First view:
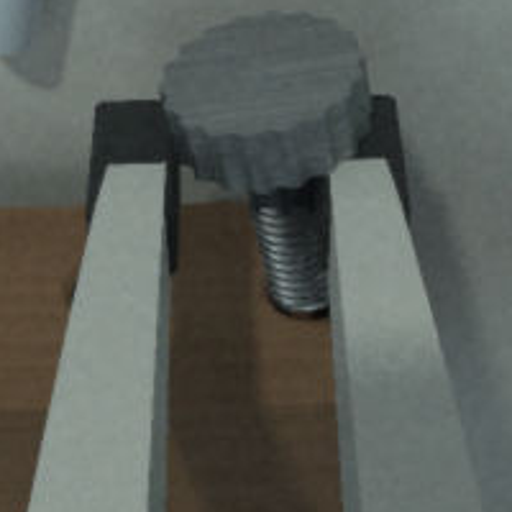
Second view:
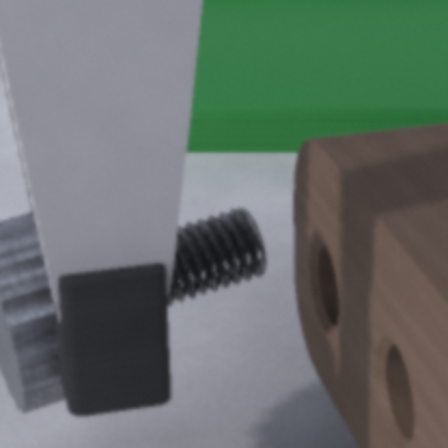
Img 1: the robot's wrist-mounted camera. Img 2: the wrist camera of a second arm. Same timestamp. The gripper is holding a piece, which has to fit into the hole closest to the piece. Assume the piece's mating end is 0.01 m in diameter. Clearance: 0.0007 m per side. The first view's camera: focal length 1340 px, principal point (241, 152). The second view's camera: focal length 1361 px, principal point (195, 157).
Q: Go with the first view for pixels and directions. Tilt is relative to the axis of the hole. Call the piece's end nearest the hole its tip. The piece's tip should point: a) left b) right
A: a
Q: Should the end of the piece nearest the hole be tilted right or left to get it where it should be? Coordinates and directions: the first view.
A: left
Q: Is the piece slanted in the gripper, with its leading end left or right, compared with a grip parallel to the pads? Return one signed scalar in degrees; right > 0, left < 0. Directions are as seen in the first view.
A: 9
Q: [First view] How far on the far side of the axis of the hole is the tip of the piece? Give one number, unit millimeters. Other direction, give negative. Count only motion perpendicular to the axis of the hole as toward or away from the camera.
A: -8.6
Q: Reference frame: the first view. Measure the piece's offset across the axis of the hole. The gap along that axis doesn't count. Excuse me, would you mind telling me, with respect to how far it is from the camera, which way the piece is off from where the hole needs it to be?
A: Too near the camera
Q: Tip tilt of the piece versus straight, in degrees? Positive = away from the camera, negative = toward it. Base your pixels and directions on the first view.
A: -6°
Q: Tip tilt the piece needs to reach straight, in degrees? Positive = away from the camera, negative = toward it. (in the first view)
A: +6°
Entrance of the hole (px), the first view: (306, 283)
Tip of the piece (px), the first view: (306, 286)
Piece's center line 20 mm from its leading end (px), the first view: (282, 172)
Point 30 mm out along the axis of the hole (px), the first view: (310, 133)
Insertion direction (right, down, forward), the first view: [0.02, 0.70, 0.72]
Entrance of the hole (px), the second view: (323, 285)
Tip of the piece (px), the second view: (252, 241)
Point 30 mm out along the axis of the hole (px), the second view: (108, 314)
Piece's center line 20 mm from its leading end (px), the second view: (111, 285)
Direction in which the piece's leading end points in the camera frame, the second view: [0.92, -0.27, 0.29]
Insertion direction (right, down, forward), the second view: [0.98, -0.11, 0.19]
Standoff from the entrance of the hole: 10.2 mm
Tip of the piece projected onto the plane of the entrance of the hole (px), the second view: (325, 232)
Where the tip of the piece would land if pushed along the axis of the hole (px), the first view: (305, 332)
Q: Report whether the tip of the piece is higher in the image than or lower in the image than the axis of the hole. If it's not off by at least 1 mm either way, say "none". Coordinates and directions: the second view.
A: Higher
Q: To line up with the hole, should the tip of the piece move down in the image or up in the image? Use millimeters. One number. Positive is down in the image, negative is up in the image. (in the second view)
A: 7.2
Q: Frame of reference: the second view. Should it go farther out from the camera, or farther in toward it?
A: Farther out from the camera, 4.6 mm.
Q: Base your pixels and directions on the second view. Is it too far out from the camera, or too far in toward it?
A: Too far in toward the camera, 4.6 mm.
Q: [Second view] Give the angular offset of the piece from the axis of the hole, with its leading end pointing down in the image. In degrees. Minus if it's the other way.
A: -10
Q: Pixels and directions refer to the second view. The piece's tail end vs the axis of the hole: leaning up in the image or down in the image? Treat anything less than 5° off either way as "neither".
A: Down
